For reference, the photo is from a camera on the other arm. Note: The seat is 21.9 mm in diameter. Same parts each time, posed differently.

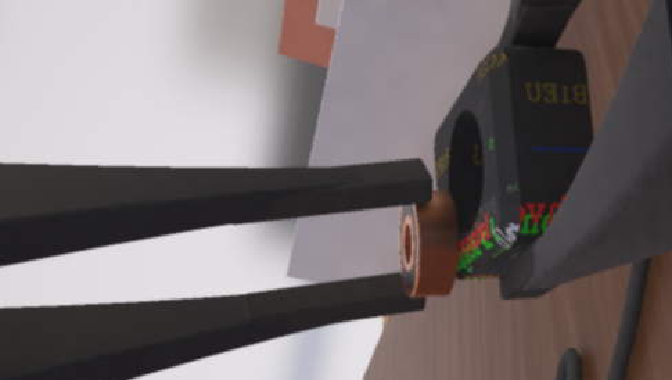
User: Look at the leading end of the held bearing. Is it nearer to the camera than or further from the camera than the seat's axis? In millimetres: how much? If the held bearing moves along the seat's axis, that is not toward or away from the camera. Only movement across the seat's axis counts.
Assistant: Further, 10 mm

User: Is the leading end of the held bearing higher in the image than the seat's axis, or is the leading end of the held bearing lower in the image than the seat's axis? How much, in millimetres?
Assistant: Lower, 13 mm

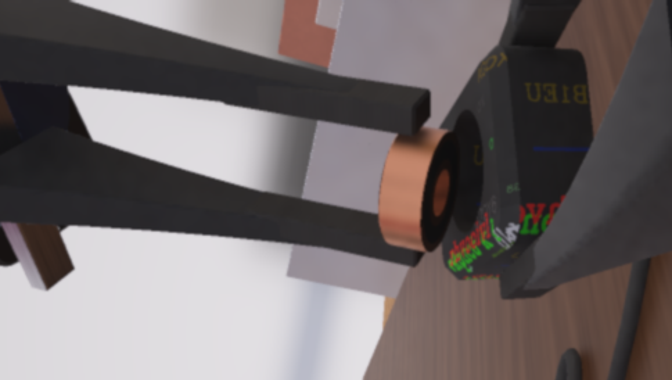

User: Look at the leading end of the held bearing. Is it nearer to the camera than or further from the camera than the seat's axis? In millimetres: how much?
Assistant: Nearer, 6 mm

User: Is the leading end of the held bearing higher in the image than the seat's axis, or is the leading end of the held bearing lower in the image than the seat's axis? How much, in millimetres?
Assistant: Lower, 4 mm

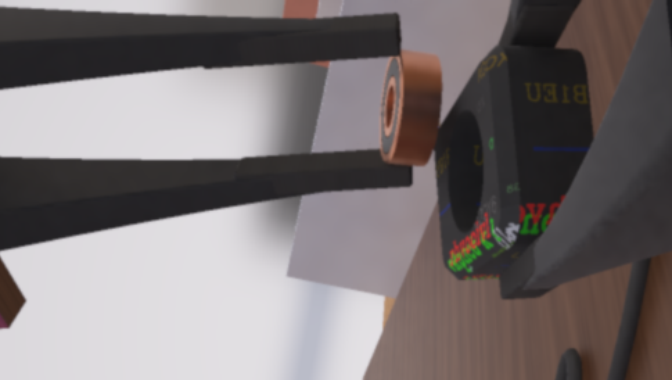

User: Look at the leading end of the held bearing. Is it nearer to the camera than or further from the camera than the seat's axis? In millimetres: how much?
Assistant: Further, 13 mm

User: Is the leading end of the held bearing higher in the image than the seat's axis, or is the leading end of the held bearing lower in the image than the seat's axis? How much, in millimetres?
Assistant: Higher, 11 mm

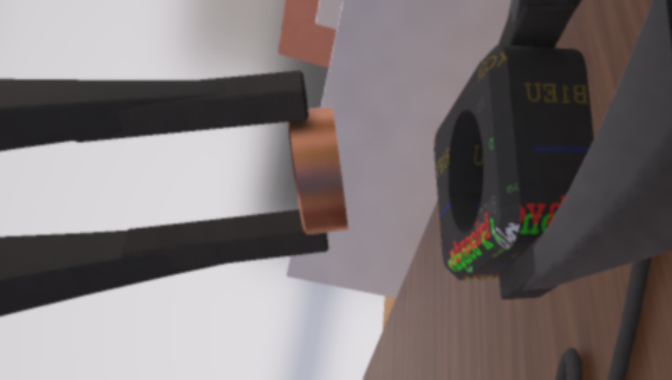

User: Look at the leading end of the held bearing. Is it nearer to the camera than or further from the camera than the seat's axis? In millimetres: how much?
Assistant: 0 mm

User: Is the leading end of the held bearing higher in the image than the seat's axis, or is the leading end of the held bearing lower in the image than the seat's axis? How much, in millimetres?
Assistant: 0 mm

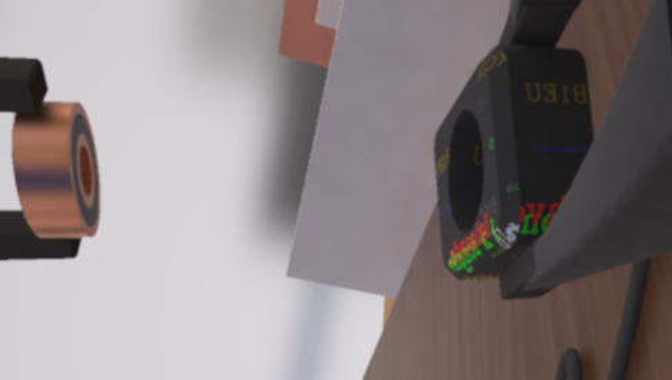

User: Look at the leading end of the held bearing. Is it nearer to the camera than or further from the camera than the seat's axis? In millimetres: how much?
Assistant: 0 mm

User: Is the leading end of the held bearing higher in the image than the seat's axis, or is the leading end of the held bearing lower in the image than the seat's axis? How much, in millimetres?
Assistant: 0 mm

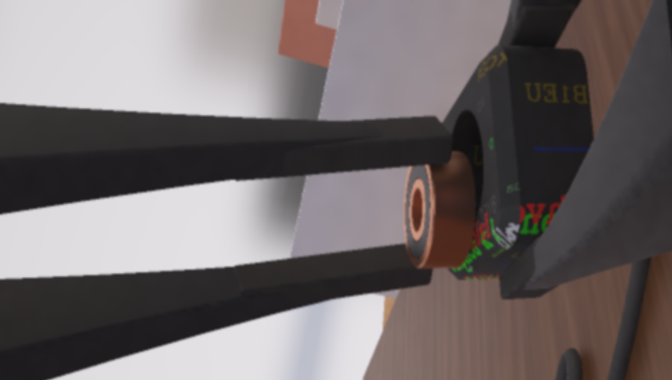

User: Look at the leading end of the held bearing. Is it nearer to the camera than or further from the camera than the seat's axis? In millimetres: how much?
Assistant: 0 mm

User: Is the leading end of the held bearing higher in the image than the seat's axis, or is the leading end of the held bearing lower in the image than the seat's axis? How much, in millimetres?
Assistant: Lower, 7 mm
